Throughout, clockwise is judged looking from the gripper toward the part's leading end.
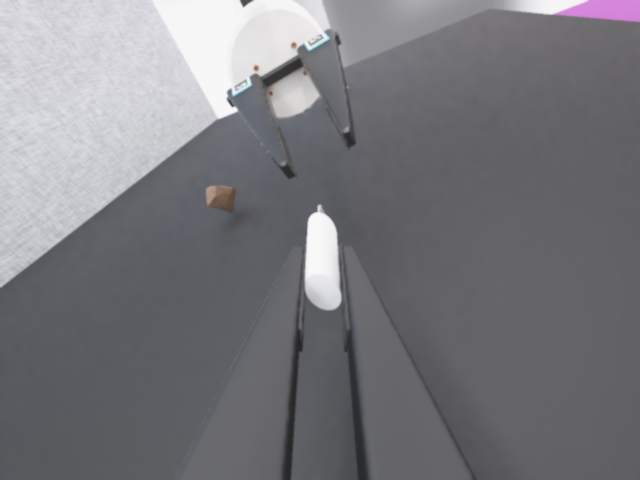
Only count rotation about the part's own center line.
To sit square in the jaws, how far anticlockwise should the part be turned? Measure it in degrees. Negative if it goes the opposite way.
-21.3
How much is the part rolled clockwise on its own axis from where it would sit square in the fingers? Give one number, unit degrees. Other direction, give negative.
-21.3
